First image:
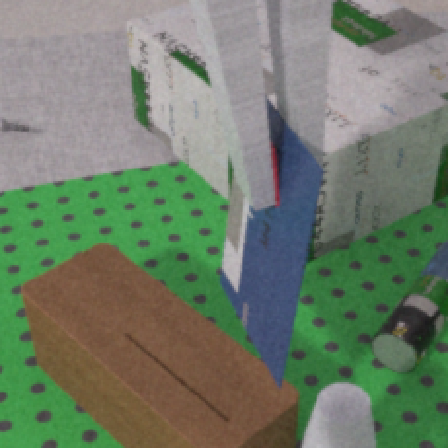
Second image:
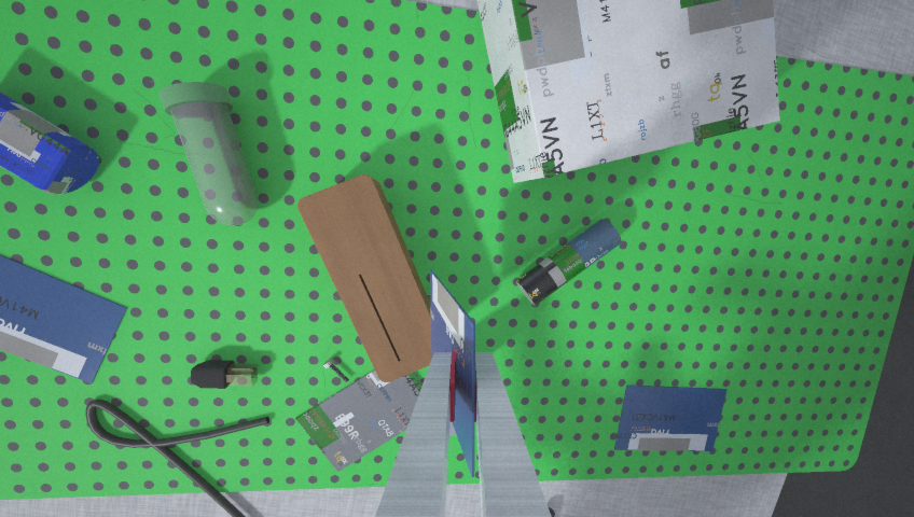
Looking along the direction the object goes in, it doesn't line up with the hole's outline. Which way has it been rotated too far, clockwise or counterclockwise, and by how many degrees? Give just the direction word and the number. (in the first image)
clockwise 21

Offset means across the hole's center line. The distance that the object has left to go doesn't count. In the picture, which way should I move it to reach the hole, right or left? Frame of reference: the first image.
left

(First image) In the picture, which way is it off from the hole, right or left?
right

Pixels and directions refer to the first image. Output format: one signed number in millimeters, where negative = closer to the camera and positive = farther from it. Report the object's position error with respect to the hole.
11

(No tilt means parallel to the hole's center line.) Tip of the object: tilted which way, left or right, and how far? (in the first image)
6° to the left

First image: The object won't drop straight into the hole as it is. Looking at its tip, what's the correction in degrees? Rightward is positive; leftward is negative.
+6°

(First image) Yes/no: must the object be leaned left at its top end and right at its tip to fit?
yes
